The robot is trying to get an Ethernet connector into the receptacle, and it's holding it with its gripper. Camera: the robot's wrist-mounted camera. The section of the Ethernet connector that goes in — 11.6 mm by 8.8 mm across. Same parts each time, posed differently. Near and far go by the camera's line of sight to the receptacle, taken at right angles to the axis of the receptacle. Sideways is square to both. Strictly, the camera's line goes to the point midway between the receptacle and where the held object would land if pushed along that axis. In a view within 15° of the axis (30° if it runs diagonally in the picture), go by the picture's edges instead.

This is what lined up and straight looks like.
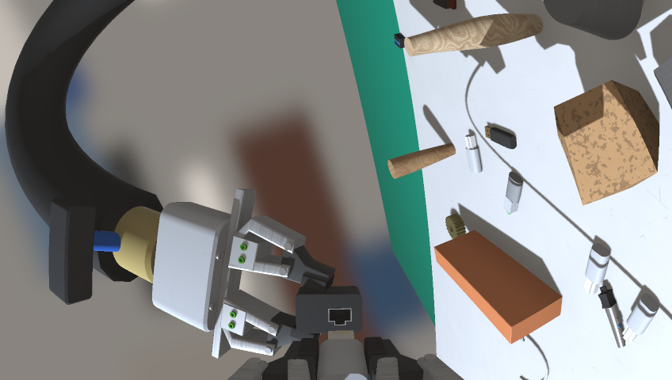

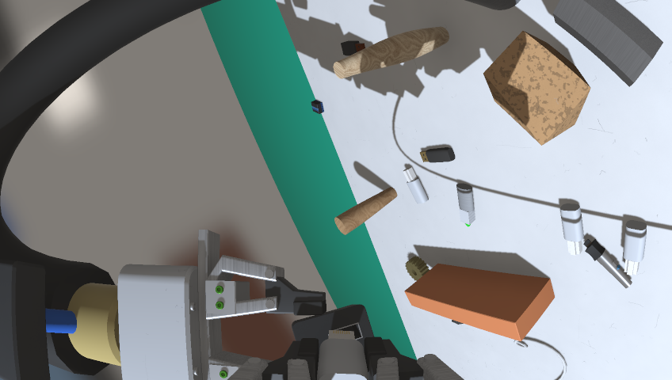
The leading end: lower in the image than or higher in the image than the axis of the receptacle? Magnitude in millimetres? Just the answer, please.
Lower, 1.1 mm
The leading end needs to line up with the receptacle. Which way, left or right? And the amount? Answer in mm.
Right, 3.8 mm
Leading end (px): (340, 336)
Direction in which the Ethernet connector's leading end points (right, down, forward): [-0.01, 0.02, 1.00]
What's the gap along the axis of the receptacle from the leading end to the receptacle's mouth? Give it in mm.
Hard to tell when looking along the axis: roughly 0 to 7 mm. A look from the side would settle it.

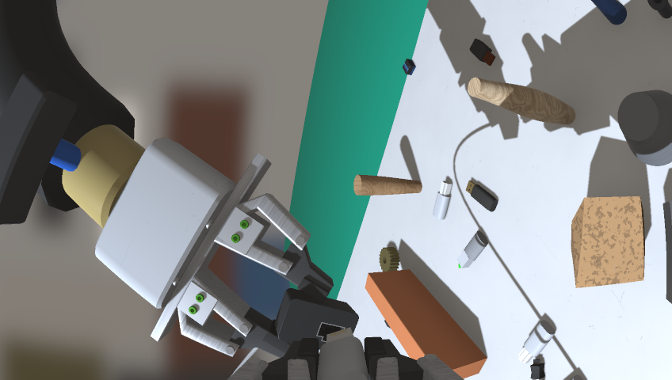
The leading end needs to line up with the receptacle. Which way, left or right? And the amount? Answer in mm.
Left, 2.8 mm
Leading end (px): (340, 336)
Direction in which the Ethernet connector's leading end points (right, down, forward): [-0.01, 0.02, 1.00]
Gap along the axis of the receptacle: 9.3 mm

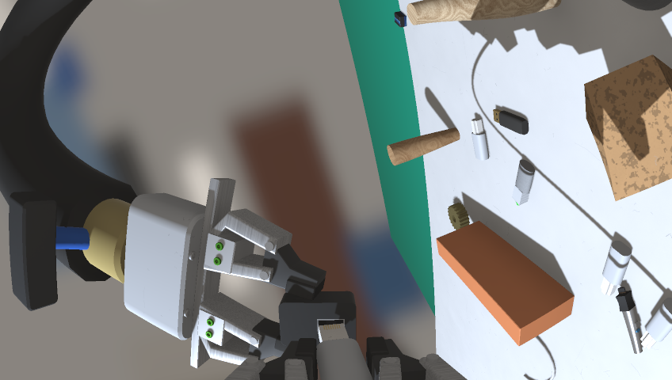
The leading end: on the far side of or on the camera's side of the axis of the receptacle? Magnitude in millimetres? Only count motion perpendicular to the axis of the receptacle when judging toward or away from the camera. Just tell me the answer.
0.0 mm
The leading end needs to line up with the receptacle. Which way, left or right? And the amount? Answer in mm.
0.0 mm
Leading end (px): (331, 330)
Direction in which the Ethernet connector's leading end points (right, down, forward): [-0.18, -0.19, 0.96]
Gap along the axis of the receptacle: 3.9 mm

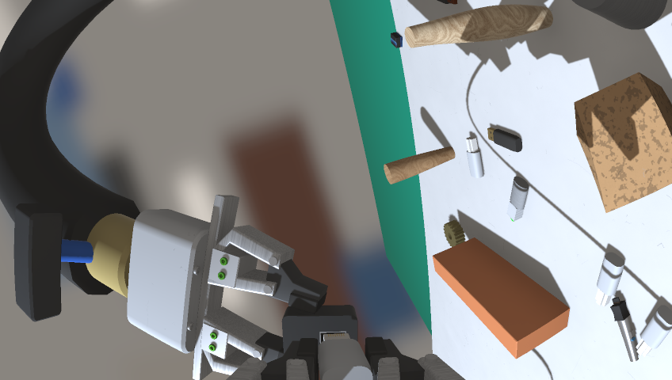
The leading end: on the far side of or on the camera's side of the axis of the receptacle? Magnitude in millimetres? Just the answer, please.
Camera's side, 1.7 mm
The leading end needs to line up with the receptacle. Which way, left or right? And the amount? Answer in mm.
Left, 1.3 mm
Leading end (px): (335, 340)
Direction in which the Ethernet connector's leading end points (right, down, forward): [-0.10, 0.11, 0.99]
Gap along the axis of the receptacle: 5.4 mm

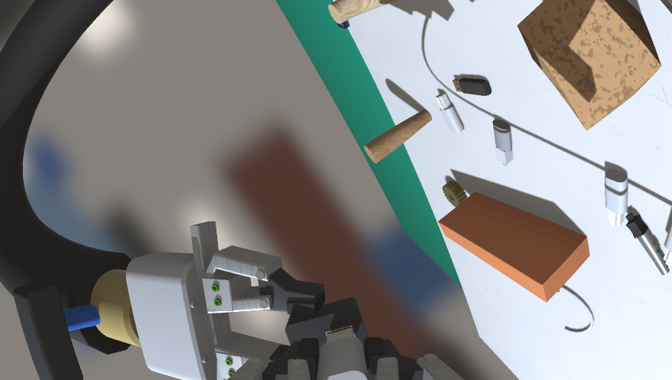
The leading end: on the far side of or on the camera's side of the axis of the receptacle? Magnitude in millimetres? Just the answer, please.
0.0 mm
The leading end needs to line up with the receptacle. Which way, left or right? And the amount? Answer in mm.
Left, 0.1 mm
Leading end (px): (341, 336)
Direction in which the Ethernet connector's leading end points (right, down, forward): [-0.01, 0.02, 1.00]
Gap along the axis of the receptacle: 1.1 mm

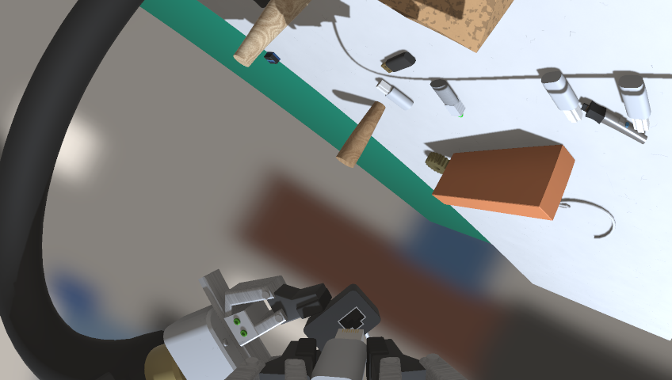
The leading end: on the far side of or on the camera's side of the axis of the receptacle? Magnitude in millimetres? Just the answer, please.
Far side, 2.0 mm
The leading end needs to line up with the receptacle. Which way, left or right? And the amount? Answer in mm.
Right, 0.2 mm
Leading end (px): (351, 335)
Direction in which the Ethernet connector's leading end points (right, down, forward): [0.17, -0.04, 0.98]
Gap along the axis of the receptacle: 18.4 mm

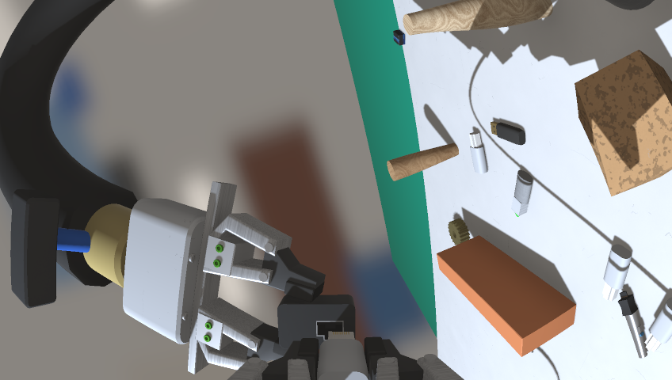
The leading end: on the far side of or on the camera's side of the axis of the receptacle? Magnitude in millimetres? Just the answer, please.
Far side, 4.3 mm
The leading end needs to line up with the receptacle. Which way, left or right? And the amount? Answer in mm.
Left, 5.1 mm
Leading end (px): (340, 337)
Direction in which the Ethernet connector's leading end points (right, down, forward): [-0.01, 0.05, 1.00]
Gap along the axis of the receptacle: 1.2 mm
